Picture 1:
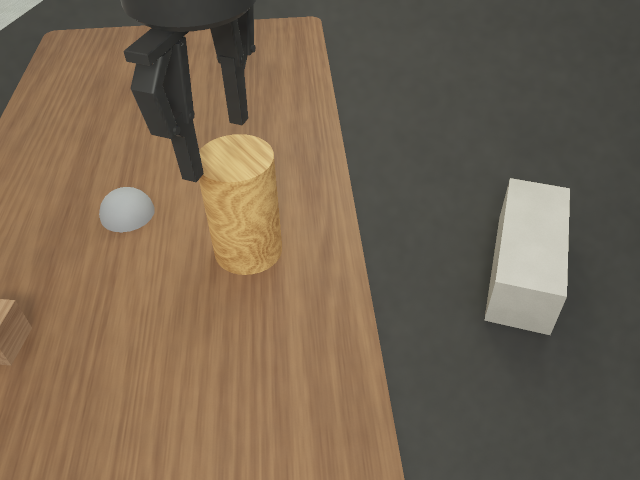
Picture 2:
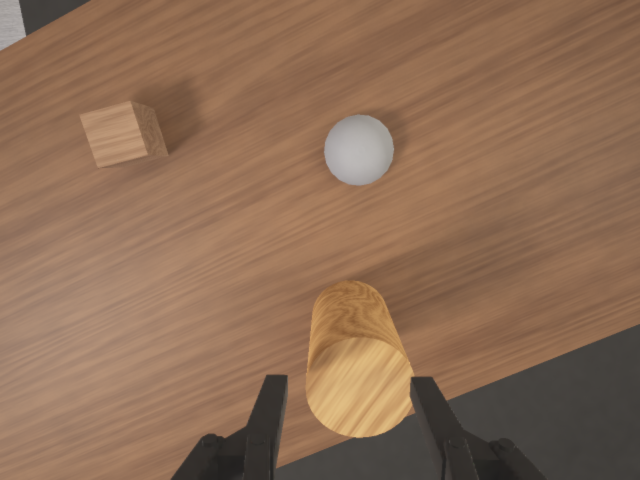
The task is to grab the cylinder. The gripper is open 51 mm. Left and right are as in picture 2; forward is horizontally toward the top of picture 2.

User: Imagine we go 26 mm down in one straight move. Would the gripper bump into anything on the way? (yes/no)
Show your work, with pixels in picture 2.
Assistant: Path of the gripper's tip: (348, 386) to (345, 356)
Height above the table: 94 mm to 69 mm
After 11 mm, a finger hits the cylinder at (410, 365).
Answer: yes
